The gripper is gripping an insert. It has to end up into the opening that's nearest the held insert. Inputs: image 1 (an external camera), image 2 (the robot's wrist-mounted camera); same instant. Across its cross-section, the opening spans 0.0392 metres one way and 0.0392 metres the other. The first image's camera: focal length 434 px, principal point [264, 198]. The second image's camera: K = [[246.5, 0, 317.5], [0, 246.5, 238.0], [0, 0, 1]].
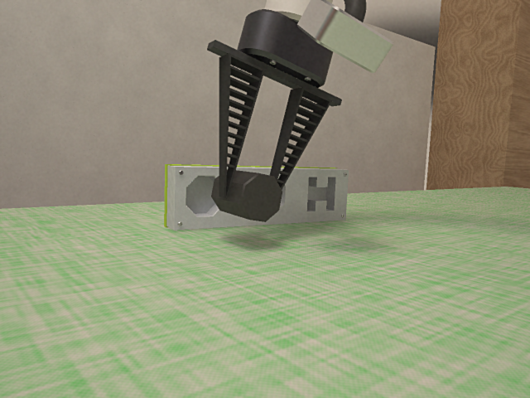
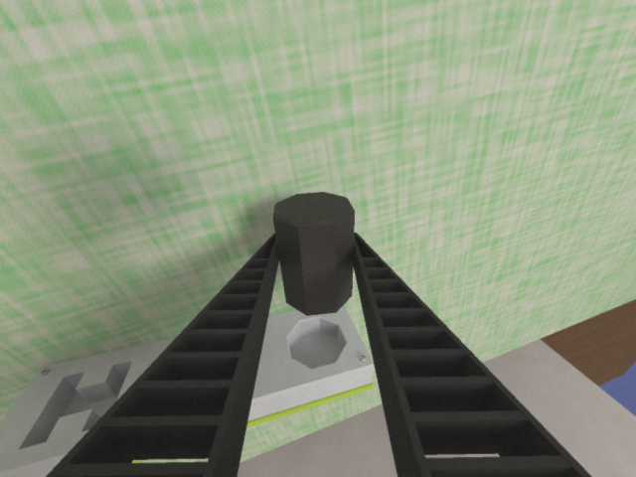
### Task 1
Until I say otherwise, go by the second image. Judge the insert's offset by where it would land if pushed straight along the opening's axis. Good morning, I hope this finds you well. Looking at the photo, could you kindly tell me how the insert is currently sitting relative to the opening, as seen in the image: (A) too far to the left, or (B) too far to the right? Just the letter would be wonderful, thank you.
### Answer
B

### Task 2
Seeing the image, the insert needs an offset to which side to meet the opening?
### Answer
The left

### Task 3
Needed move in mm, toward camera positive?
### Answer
-10.0 mm
